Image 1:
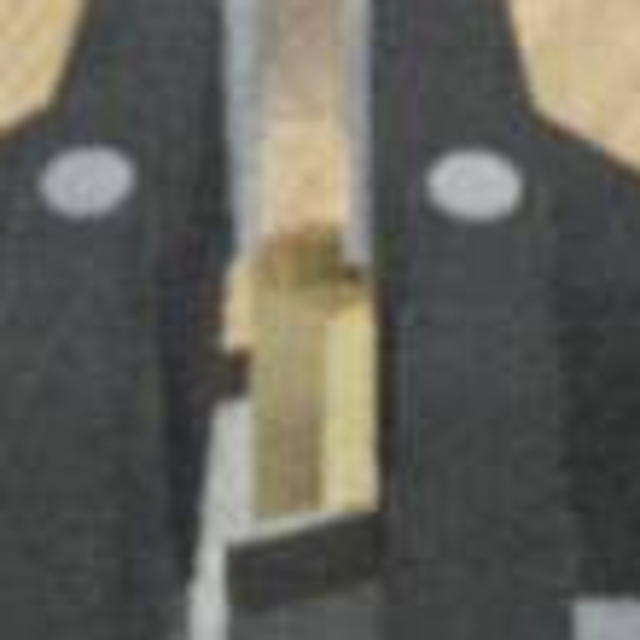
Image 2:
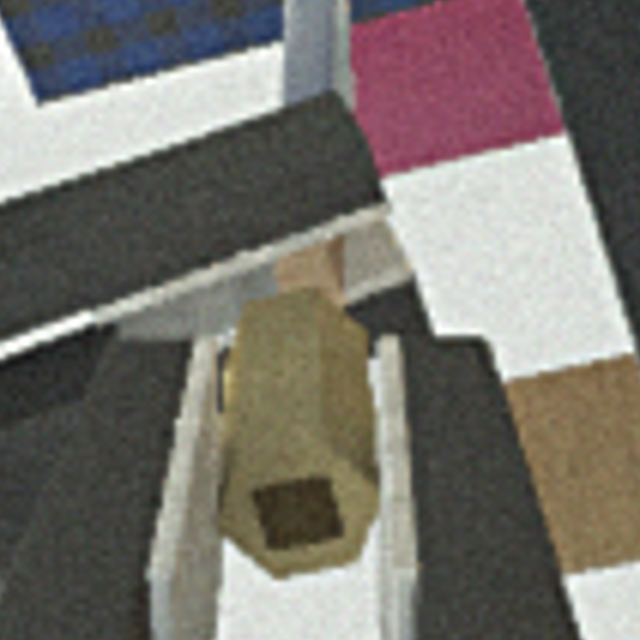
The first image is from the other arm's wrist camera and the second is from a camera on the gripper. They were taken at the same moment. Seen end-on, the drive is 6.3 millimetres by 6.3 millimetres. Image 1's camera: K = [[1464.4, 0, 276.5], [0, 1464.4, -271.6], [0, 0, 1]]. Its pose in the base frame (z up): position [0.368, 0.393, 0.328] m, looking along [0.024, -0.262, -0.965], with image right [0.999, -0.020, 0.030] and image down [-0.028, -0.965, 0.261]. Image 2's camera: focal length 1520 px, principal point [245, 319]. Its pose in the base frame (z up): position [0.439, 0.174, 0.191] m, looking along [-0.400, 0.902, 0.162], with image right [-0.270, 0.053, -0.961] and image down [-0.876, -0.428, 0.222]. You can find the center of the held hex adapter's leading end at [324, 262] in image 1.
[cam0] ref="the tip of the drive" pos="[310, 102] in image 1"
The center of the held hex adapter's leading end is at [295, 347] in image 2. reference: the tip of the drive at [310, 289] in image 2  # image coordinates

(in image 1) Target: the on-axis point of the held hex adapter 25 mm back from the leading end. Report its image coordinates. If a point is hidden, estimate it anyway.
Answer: [316, 485]
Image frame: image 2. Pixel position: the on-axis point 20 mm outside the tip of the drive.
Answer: [308, 372]
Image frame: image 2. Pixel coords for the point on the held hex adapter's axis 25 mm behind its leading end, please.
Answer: [298, 483]
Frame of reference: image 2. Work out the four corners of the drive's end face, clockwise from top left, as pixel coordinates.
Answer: [274, 272], [329, 256], [346, 306], [292, 322]
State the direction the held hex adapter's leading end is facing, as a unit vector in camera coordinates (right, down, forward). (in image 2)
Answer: [0.02, -0.46, 0.89]
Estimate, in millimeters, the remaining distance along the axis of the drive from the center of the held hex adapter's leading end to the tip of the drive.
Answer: 15.7 mm
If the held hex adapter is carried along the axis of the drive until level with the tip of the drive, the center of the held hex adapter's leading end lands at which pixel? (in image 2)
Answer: [298, 284]
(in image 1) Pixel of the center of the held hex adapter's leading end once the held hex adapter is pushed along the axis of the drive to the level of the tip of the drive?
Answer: [322, 108]
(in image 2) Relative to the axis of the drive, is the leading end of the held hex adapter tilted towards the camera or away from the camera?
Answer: towards
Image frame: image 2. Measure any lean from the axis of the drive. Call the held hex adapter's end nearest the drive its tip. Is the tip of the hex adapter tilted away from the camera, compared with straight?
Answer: No
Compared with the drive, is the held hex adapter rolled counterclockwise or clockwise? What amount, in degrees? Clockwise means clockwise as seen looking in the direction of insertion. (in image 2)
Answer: clockwise, 4°
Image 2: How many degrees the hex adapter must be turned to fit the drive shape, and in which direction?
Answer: 4° counterclockwise
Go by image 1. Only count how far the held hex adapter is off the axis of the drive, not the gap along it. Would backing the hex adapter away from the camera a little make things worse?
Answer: No
